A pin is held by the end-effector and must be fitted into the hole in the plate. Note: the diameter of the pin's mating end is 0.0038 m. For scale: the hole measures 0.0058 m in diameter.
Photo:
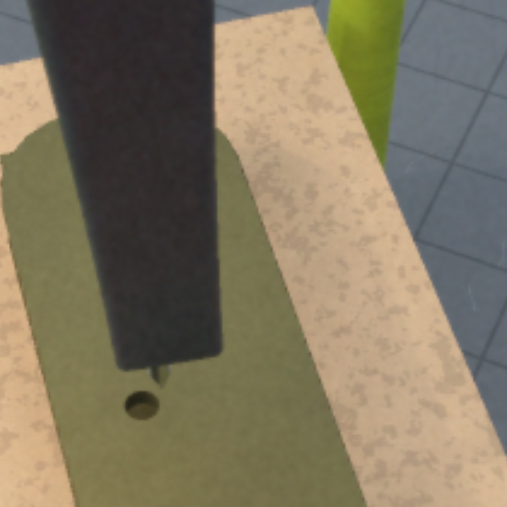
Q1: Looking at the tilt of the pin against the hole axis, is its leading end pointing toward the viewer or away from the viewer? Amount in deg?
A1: 5° away
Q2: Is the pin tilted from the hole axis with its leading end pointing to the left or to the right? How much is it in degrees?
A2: 2° right
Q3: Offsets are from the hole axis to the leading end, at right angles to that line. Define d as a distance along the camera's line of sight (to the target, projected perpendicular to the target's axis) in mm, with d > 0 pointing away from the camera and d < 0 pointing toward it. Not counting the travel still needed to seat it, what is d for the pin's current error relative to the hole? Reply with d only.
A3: 2.8
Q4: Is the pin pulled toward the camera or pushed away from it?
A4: pushed
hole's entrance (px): [142, 405]
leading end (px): [161, 386]
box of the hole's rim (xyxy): [124, 390, 159, 420]
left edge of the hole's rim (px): [124, 406]
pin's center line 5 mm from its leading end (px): [159, 371]
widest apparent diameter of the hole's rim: 35 px
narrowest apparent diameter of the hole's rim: 29 px
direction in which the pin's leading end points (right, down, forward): [0.04, 0.38, 0.93]
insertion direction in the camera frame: [0.01, 0.47, 0.89]
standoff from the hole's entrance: 0.9 mm
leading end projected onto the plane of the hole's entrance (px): [162, 389]
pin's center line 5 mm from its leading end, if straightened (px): [161, 369]
